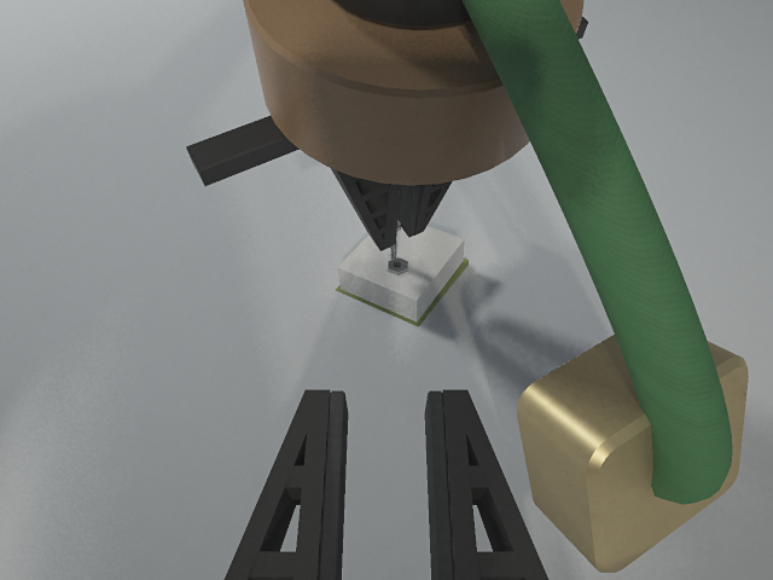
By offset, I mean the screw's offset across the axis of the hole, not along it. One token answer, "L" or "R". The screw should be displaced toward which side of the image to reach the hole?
R
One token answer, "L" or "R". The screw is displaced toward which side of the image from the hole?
L
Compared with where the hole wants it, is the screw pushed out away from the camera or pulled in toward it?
Pushed out
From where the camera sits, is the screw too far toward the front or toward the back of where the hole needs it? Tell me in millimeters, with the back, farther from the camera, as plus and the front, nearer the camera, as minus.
+3 mm
